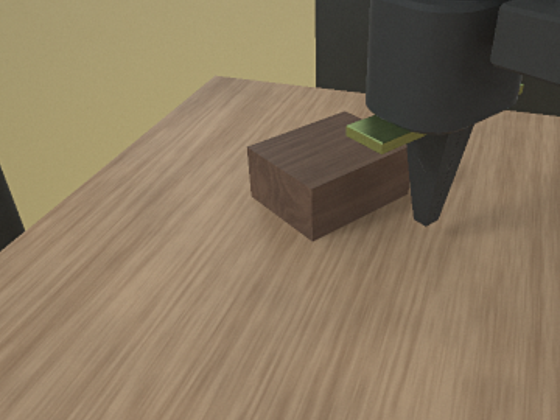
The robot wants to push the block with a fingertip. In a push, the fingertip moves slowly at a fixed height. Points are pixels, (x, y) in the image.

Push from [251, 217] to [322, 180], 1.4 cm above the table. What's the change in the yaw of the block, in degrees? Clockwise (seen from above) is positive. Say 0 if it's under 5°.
0
